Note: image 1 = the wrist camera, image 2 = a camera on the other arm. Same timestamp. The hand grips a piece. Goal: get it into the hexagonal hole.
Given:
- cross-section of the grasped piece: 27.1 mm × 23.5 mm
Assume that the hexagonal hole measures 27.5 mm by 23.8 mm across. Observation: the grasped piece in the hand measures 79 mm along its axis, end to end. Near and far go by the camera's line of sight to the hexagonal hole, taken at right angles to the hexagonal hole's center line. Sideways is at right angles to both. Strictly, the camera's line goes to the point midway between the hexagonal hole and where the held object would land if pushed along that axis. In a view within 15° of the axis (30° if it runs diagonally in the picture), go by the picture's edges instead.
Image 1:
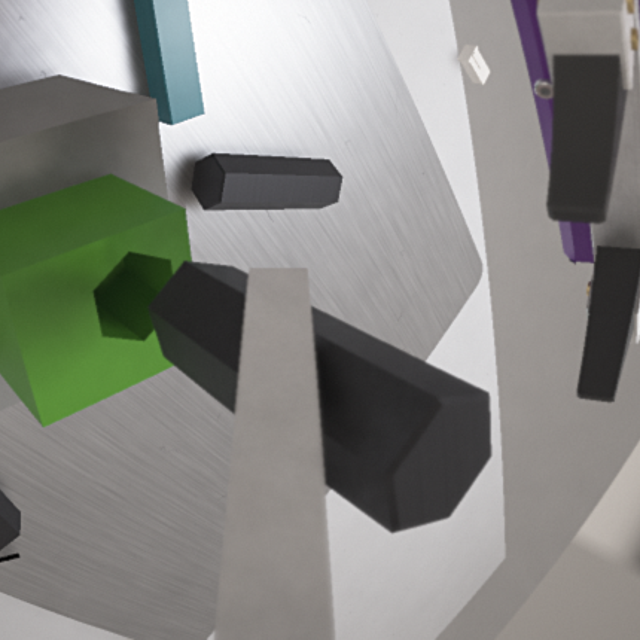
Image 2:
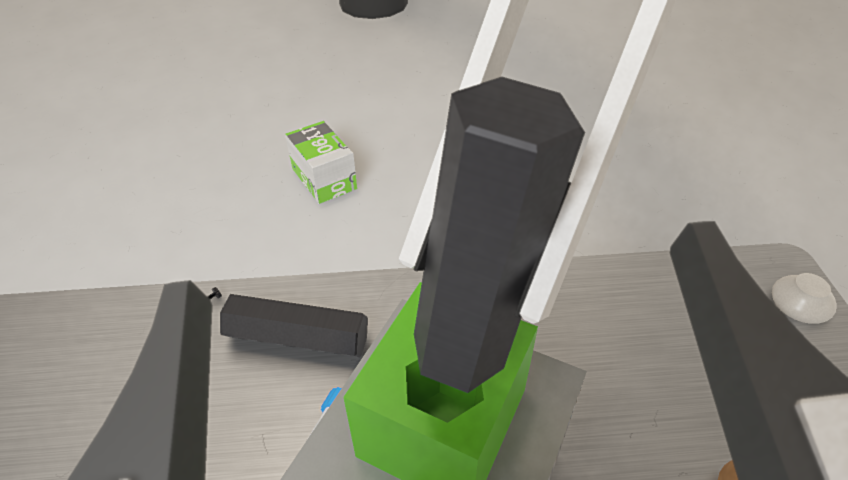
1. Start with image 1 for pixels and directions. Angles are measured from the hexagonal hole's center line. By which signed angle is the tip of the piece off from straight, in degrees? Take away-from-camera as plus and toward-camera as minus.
+7°
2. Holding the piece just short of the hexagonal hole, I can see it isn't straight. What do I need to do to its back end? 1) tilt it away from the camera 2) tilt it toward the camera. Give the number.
1
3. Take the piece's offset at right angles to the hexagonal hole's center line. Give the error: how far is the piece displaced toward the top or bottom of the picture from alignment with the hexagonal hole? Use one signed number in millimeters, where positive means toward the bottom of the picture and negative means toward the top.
-5.8 mm
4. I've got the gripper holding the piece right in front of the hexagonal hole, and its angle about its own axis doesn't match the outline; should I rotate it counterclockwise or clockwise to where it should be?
Rotate it 5° clockwise.
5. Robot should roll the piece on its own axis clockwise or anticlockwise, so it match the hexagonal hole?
clockwise
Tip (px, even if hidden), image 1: (196, 309)
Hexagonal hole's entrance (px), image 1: (136, 297)
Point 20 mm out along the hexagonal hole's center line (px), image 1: (178, 327)
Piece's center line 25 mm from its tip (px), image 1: (254, 347)
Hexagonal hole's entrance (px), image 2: (443, 382)
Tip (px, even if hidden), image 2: (457, 353)
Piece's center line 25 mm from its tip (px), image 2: (472, 294)
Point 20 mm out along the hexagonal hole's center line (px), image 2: (444, 346)
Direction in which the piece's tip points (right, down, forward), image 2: [-0.11, 0.73, 0.68]
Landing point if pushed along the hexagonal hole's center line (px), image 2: (455, 397)
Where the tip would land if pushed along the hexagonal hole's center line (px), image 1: (143, 276)
